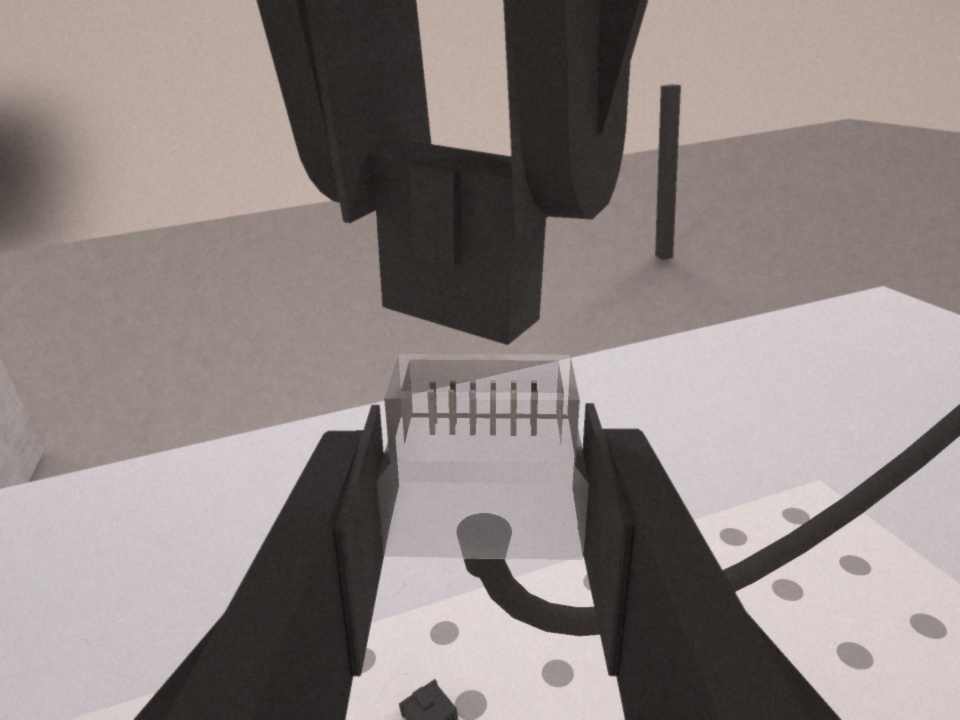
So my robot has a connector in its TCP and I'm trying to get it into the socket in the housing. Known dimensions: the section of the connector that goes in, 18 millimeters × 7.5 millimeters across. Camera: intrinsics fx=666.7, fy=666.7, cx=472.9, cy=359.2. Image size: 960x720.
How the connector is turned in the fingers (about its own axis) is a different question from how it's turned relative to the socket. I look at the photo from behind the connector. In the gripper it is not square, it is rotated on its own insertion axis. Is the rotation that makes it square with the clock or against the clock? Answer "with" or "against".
against
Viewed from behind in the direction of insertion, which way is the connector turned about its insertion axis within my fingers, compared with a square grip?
Clockwise
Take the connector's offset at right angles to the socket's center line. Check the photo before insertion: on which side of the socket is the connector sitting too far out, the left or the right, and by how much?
The left, 2.7 mm
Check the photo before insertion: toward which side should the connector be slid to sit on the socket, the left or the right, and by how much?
The right, 2.7 mm
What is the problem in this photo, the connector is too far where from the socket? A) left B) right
A
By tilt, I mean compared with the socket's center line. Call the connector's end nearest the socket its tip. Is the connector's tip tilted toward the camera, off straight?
No.
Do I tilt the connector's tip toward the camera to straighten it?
Yes.
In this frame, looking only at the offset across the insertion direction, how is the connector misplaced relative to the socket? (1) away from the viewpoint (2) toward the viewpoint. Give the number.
1
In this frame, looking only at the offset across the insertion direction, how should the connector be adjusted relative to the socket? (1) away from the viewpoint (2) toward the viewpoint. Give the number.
2
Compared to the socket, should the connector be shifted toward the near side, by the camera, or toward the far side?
Toward the near side, 4.3 mm.
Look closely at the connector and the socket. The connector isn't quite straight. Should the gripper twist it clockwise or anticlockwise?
anticlockwise
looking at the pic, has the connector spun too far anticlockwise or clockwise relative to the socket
clockwise
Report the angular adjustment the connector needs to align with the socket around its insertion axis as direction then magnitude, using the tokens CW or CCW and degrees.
CCW 30
